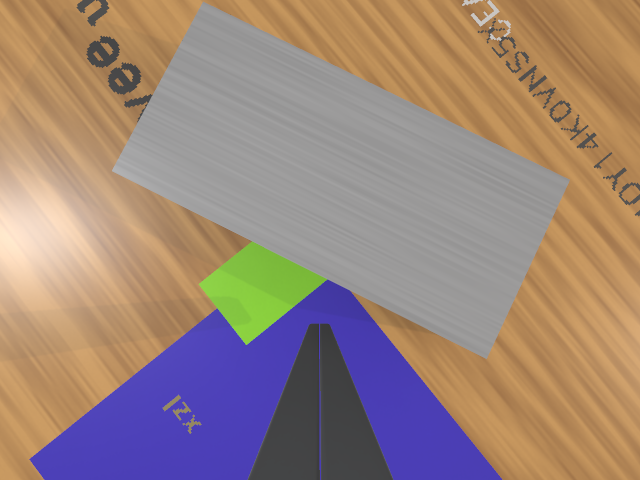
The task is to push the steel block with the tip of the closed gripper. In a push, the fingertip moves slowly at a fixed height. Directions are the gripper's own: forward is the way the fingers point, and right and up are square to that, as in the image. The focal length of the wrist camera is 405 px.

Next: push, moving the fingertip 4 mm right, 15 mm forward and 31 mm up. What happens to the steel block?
It slides along with almost no turn.

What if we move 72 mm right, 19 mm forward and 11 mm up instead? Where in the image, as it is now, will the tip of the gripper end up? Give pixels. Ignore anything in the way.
(553, 264)

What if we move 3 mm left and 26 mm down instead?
(309, 405)

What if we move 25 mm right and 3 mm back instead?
(414, 338)
